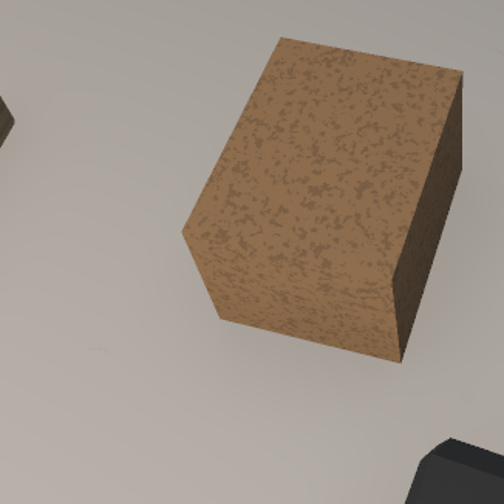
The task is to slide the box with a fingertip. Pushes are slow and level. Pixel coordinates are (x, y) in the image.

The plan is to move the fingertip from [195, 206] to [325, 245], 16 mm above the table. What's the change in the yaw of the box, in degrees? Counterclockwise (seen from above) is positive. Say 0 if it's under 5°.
34
